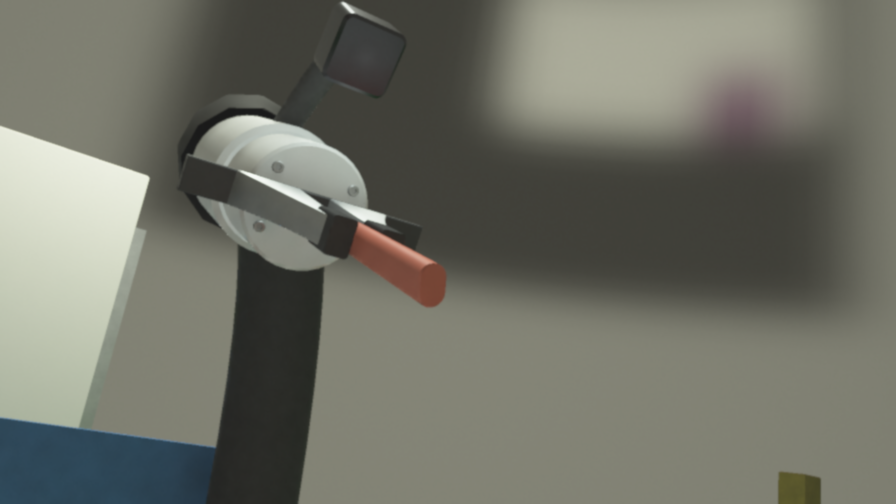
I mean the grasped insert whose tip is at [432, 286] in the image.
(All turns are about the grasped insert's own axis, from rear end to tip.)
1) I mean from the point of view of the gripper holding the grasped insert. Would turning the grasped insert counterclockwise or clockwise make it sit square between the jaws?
Counterclockwise
